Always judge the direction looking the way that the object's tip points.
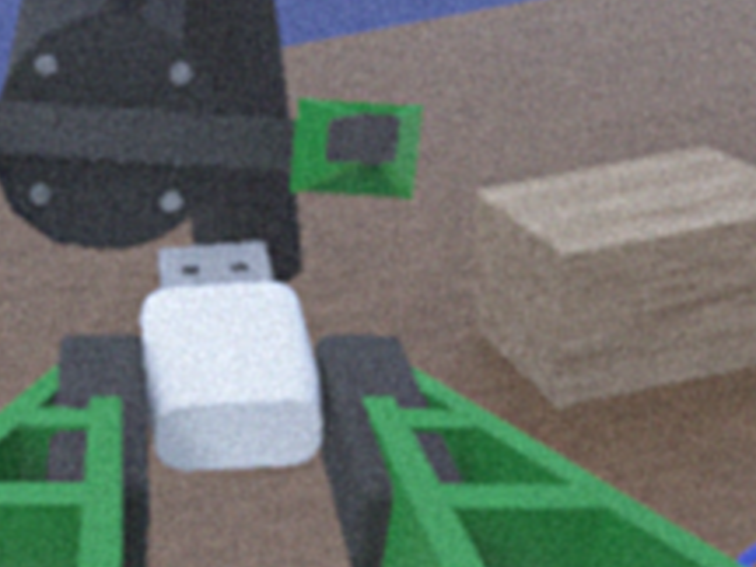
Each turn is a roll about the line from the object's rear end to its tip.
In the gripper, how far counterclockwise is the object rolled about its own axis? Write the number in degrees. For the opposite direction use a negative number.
+4.1
